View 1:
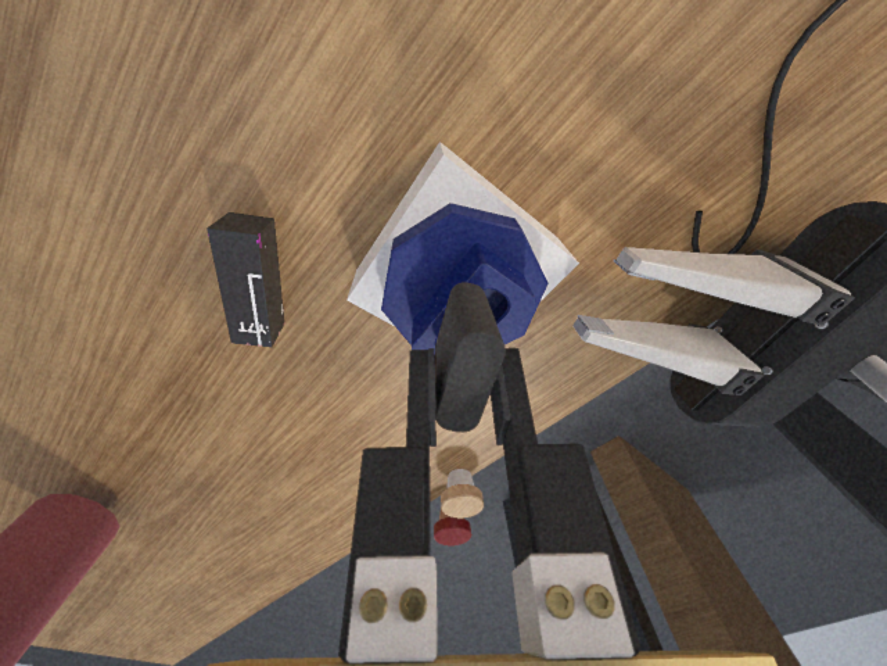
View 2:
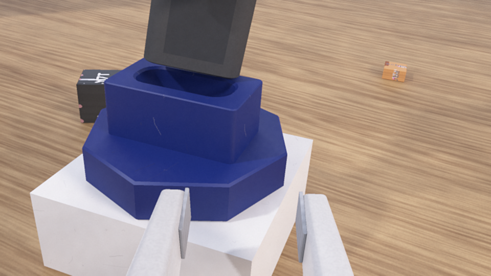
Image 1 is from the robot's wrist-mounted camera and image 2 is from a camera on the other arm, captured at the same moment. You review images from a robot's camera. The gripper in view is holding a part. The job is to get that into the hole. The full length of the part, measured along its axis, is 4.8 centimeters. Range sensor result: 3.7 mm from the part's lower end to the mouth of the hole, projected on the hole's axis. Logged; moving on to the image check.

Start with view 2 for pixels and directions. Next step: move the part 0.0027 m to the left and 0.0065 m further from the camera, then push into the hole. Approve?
Not yet. That move goes the wrong way. Tilt the part's rear end 9° to the left and 3° nearer to the camera, pivoting on its leading end. Roll it 22° clockwise, as seen from its rear end. Move the part 0.0027 m to the left and 0.0065 m nearer to the camera. Then push it straight in.

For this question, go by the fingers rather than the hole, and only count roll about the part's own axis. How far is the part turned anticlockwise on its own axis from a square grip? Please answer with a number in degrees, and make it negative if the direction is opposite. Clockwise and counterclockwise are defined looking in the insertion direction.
-15

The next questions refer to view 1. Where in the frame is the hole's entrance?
(471, 325)

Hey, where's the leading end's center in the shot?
(459, 323)

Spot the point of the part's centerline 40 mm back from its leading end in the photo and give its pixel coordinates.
(466, 373)

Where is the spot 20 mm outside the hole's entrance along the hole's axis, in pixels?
(477, 353)

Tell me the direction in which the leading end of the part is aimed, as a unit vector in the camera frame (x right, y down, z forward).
[-0.01, -0.44, 0.90]

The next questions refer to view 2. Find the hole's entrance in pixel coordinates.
(185, 80)

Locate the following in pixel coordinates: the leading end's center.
(192, 65)

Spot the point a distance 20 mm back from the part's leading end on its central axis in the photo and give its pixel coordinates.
(201, 15)

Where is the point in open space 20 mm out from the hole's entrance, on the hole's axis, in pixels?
(185, 29)

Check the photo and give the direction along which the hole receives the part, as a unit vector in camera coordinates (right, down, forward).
[-0.06, 0.87, 0.49]

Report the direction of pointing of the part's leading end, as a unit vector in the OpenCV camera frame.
[-0.22, 0.88, 0.41]

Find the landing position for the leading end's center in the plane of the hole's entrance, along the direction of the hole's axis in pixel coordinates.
(192, 74)

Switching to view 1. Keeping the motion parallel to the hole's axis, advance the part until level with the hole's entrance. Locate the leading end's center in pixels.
(458, 318)
